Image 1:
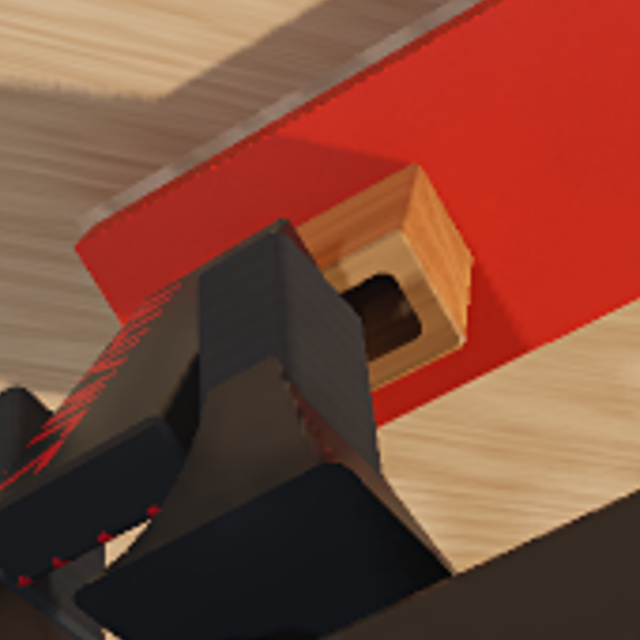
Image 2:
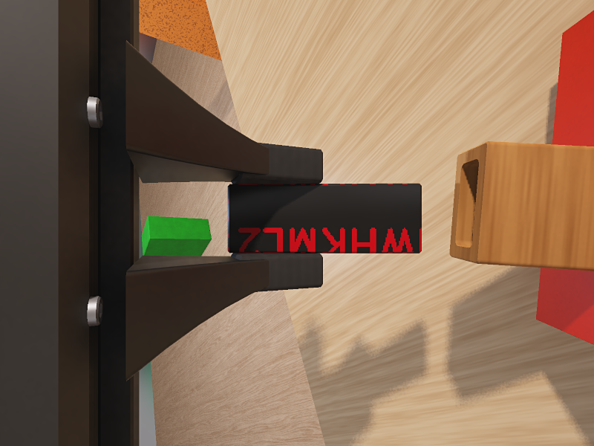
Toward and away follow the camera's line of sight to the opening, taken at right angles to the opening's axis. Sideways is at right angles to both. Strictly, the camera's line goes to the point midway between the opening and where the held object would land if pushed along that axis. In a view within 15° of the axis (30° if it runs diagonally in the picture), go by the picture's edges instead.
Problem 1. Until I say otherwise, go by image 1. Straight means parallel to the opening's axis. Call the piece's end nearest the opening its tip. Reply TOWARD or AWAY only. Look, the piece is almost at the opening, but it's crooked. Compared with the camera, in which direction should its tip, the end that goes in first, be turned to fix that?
AWAY
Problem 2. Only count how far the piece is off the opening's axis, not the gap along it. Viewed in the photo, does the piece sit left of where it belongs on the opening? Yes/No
Yes
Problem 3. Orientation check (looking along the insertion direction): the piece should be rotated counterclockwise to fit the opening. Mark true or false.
False
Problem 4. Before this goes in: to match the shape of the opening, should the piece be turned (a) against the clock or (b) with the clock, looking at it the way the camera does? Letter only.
b
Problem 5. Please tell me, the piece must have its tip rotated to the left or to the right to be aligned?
To the left.
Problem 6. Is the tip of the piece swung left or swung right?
It's swung right.
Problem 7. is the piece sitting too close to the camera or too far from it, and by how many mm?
too close to the camera, 3.8 mm
